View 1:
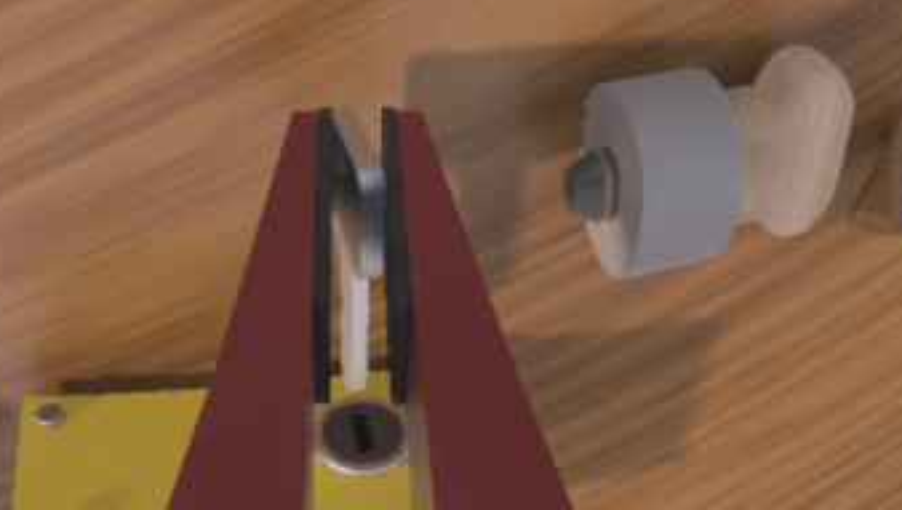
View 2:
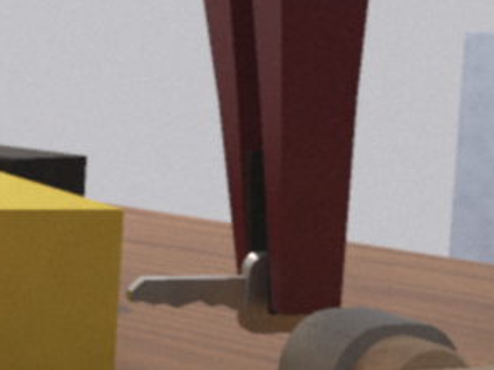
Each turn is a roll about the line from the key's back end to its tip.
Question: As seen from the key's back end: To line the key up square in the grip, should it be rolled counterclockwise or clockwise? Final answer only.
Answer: clockwise

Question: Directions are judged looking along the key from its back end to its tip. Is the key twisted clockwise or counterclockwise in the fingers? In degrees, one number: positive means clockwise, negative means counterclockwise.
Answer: -15

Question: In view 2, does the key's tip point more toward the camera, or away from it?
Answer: toward

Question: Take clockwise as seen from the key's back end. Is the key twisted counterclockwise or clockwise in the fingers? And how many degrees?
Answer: counterclockwise, 15°

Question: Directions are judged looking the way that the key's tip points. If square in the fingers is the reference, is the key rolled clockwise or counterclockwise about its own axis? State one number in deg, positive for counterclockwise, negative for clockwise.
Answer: +15
